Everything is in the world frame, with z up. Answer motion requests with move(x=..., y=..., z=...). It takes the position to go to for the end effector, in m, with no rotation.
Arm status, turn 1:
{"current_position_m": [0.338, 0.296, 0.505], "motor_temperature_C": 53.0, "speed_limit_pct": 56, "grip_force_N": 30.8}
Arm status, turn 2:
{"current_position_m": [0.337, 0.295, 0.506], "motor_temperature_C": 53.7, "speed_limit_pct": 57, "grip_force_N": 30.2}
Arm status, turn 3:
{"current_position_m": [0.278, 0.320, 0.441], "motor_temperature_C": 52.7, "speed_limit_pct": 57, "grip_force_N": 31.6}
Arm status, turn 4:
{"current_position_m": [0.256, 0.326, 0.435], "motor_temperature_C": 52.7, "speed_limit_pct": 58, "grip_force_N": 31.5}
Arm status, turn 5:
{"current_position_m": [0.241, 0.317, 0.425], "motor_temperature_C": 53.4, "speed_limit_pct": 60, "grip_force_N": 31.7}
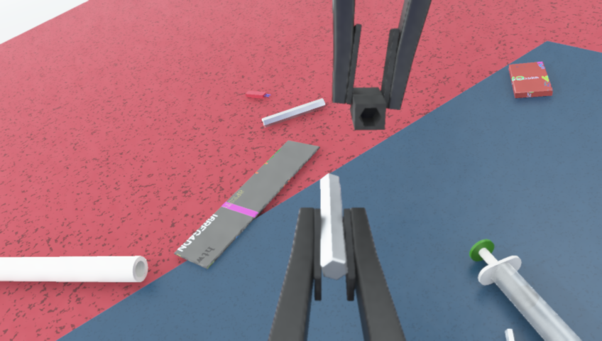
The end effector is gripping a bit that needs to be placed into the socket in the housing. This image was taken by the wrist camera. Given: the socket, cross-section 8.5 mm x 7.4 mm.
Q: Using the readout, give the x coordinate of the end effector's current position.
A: 0.241
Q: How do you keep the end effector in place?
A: move(x=0.241, y=0.317, z=0.425)
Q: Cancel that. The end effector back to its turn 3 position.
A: move(x=0.278, y=0.320, z=0.441)
